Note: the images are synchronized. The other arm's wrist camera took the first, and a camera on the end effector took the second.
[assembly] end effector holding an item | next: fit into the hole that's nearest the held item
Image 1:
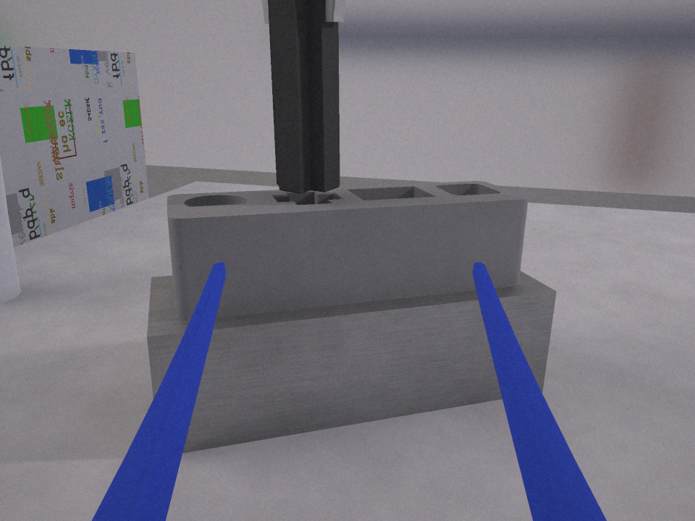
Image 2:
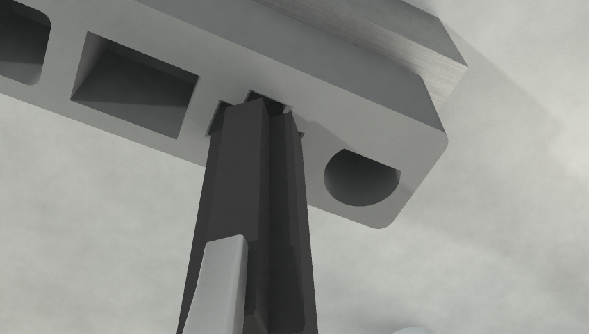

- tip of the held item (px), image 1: (308, 186)
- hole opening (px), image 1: (307, 197)
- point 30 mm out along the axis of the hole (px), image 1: (306, 144)
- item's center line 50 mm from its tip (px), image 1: (305, 94)
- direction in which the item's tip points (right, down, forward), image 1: [0.00, 0.94, 0.34]
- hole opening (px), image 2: (254, 134)
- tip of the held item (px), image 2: (257, 136)
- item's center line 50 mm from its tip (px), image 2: (253, 214)
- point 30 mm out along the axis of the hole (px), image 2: (249, 176)
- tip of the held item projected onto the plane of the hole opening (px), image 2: (258, 128)
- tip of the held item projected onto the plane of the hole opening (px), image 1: (308, 198)
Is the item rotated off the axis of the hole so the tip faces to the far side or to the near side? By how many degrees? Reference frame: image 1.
far side, 2 degrees
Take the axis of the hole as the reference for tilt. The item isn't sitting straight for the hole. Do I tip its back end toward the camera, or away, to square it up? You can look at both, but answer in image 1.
Away
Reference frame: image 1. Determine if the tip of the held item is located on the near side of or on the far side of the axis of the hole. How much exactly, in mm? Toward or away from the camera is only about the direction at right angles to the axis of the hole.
near side, 4 mm
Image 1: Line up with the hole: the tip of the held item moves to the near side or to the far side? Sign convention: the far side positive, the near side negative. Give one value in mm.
+4
